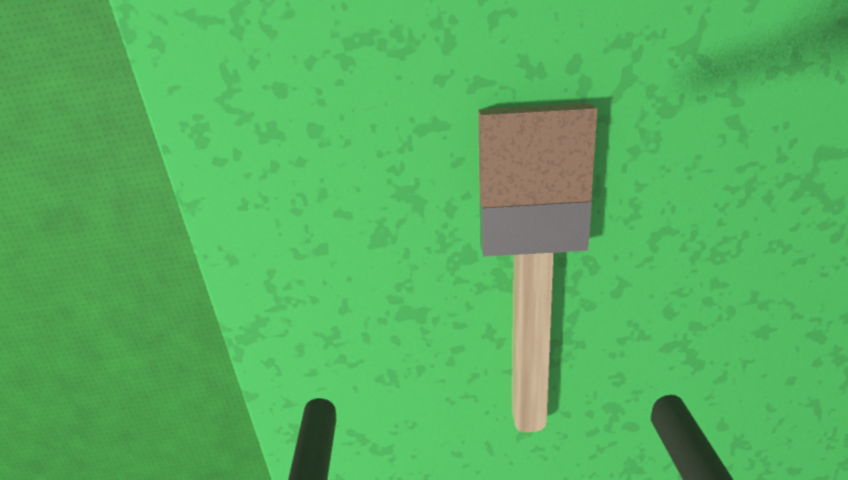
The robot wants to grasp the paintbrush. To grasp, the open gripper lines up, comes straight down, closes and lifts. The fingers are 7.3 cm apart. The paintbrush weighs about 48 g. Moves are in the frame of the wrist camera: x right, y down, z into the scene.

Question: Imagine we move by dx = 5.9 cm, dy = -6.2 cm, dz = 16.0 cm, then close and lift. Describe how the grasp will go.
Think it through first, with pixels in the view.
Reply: Open fingertips: (502, 195) and (648, 195)
Their height above the table: 0.4 cm
Way in: a finger hits the paintbrush at (492, 207).
Answer: A finger hits the paintbrush on the way in.

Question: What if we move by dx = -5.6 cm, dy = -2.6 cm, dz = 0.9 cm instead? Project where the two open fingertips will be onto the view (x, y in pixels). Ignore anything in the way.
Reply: (115, 294) and (413, 293)

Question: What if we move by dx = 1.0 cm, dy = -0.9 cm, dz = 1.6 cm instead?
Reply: (383, 358) and (664, 356)
